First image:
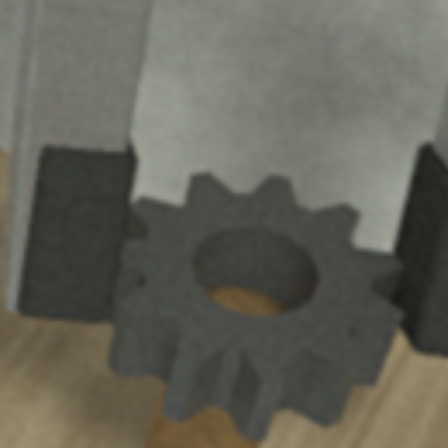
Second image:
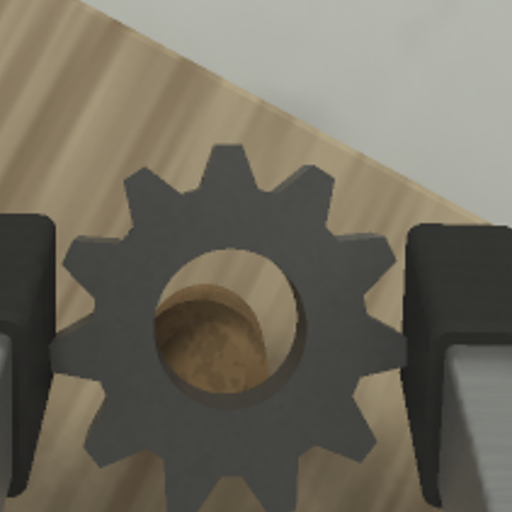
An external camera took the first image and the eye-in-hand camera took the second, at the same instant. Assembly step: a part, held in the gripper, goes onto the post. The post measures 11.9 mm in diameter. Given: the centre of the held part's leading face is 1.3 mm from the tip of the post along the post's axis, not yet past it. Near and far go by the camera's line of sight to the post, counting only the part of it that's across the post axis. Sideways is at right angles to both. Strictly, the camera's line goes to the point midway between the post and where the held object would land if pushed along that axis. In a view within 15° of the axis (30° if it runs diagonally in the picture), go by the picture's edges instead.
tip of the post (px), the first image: (252, 306)
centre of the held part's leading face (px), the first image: (238, 330)
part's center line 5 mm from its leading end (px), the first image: (248, 295)
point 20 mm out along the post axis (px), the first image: (306, 162)
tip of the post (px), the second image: (199, 374)
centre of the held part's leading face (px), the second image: (225, 317)
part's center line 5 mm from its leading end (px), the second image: (228, 323)
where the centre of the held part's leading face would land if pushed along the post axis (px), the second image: (225, 316)
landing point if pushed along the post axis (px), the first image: (235, 339)
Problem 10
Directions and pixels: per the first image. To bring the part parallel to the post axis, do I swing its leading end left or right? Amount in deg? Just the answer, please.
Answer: 3° left
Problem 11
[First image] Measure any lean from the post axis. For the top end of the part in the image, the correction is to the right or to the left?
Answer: right
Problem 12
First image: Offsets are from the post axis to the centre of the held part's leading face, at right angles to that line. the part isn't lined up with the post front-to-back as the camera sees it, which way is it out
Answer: forward, toward the camera
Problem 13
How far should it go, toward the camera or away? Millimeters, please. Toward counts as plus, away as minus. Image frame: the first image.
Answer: -5 mm
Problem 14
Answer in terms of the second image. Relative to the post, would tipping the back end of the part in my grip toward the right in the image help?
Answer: No
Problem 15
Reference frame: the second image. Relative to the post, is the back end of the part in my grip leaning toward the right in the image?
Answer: Yes
